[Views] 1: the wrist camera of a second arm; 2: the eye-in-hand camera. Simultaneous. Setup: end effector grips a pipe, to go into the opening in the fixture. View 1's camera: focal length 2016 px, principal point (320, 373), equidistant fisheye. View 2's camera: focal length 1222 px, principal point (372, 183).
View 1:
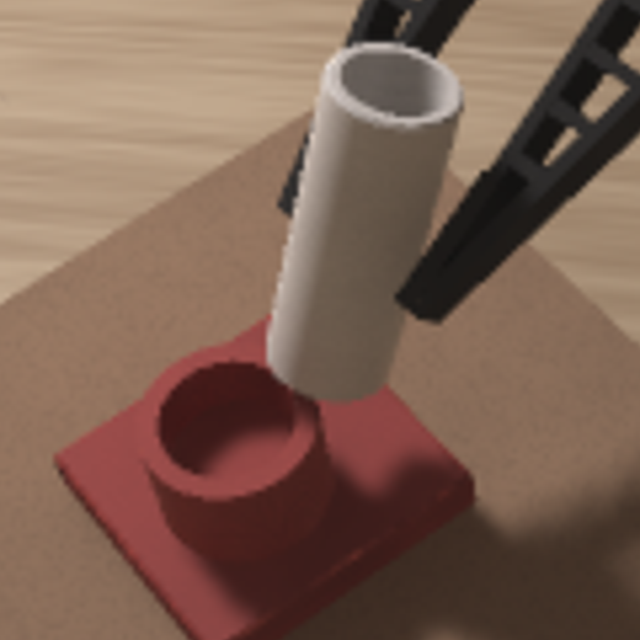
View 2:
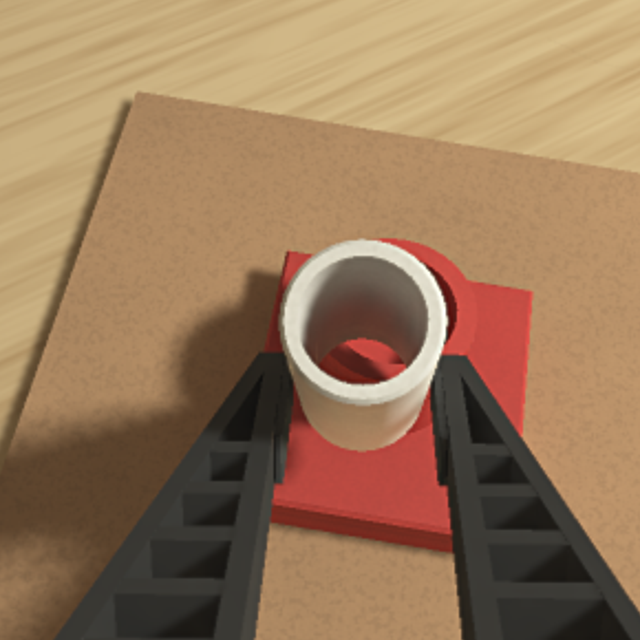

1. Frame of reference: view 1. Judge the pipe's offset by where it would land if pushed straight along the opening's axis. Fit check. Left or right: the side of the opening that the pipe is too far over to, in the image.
Right
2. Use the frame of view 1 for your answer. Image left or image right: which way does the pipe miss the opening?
Image right
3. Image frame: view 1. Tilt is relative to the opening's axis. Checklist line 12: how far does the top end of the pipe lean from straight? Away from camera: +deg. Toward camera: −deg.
7°
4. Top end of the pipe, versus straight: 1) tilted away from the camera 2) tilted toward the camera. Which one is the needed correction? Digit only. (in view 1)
2
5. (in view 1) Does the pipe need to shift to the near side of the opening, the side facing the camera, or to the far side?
near
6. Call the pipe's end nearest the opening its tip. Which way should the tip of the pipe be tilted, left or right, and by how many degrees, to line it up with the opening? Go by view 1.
Right, 18 degrees
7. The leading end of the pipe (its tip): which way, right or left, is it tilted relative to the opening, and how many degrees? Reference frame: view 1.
Left, 18°
